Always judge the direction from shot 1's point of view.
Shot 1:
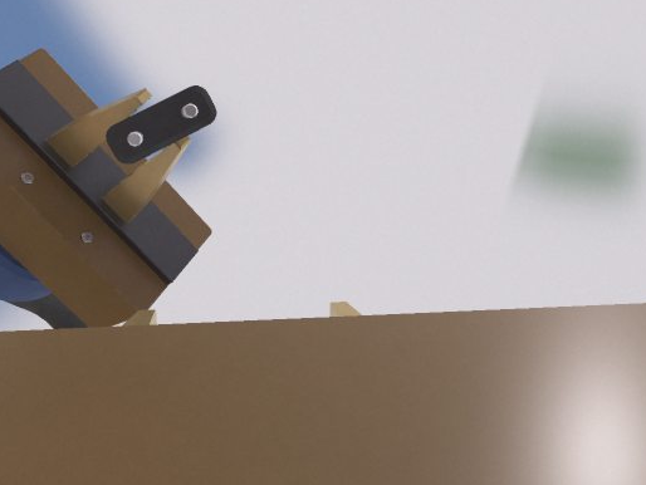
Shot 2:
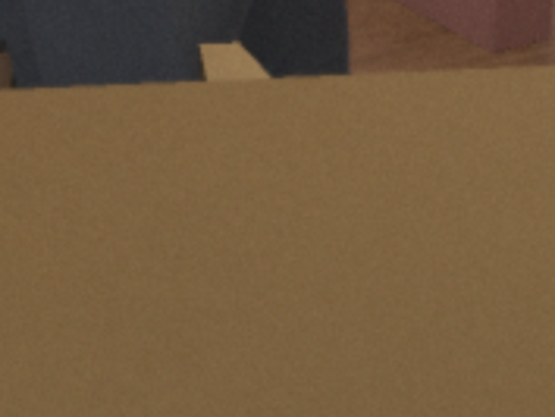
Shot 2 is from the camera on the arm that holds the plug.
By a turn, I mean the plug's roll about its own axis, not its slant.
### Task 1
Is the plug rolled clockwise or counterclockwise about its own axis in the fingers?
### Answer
clockwise

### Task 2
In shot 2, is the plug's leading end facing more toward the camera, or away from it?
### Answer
away
